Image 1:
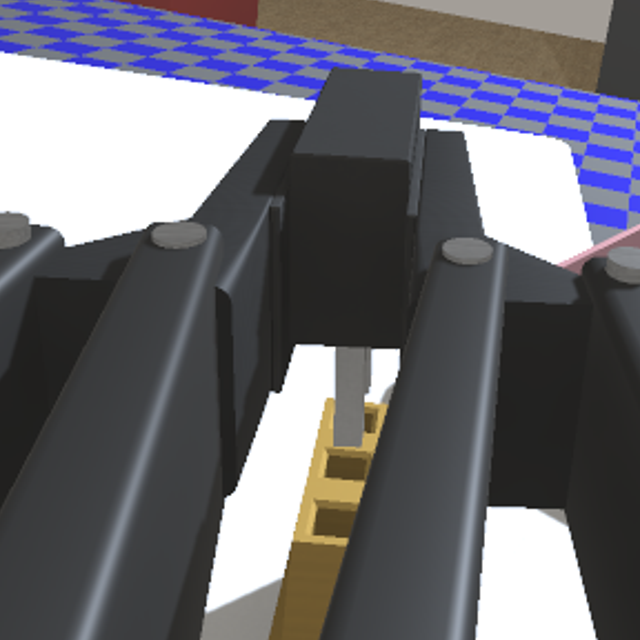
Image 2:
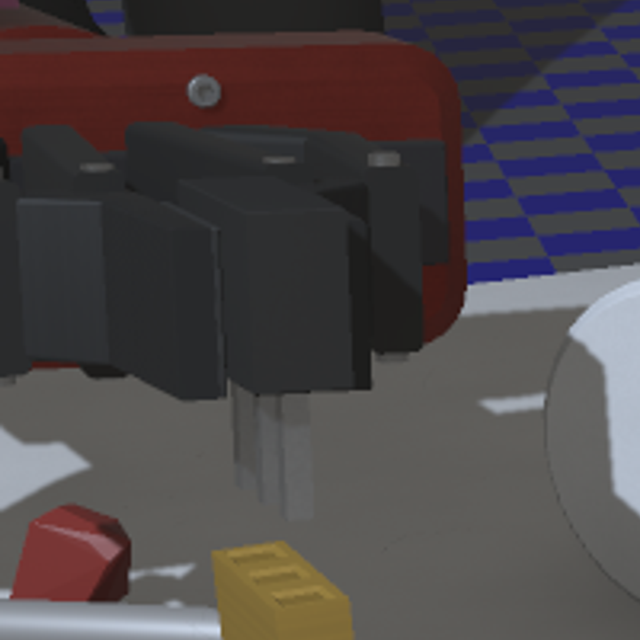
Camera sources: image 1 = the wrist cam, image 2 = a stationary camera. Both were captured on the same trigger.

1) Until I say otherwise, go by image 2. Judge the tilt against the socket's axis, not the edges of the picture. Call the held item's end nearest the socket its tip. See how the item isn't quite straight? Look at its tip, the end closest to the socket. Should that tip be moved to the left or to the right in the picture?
Right

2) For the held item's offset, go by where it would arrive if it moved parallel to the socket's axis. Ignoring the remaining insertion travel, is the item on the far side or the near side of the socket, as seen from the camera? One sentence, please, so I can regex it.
It is on the near side.

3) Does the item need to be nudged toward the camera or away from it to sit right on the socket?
Away from it

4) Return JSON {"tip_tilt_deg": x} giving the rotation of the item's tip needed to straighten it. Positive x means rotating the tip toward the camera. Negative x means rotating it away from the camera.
{"tip_tilt_deg": -4}

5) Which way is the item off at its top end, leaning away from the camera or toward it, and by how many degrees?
Away from the camera, 4°

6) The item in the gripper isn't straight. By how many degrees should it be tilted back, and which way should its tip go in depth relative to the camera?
4°, tip away from the camera
